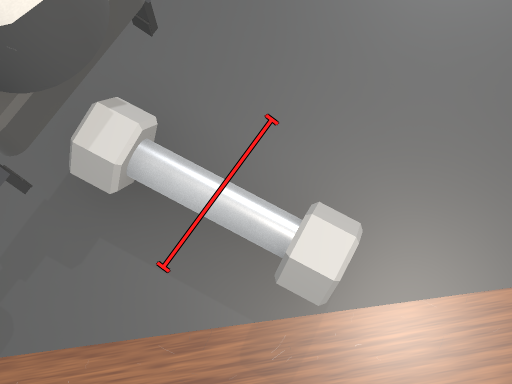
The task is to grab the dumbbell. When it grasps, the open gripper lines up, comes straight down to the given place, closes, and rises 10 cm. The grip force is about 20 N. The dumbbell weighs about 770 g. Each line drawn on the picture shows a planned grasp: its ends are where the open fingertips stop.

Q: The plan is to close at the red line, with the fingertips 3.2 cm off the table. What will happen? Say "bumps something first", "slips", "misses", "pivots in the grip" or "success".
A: slips
